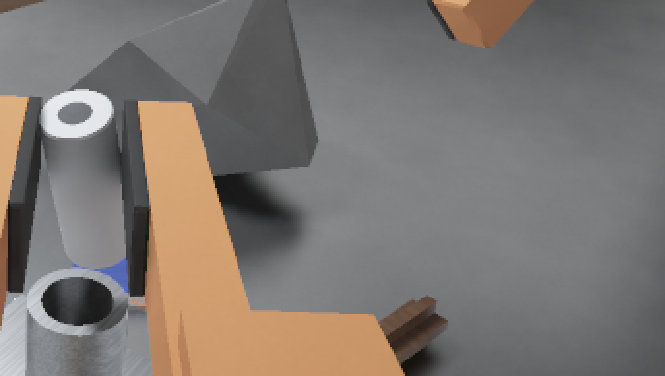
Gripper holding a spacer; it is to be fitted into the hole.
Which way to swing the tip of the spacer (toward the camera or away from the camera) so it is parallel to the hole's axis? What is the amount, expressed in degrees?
toward, 15°

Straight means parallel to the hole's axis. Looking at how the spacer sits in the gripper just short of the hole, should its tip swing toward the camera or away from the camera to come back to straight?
Its tip should swing 15° toward the camera.

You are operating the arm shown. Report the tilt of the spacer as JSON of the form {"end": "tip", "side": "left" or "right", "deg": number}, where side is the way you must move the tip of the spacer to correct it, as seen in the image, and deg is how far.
{"end": "tip", "side": "left", "deg": 9}

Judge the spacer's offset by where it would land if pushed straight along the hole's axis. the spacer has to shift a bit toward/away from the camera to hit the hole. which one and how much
toward, 3.0 mm

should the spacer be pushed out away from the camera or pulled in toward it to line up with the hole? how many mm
pulled in toward the camera, 3.0 mm

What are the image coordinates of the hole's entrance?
(77, 300)

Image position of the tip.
(98, 240)

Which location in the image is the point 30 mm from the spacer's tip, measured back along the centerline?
(76, 119)

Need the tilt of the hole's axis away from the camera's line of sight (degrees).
52°

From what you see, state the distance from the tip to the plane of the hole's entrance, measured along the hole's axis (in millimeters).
11.3 mm

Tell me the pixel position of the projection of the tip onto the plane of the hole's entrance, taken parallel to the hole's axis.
(96, 290)

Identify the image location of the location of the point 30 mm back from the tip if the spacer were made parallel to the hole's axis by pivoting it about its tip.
(104, 96)
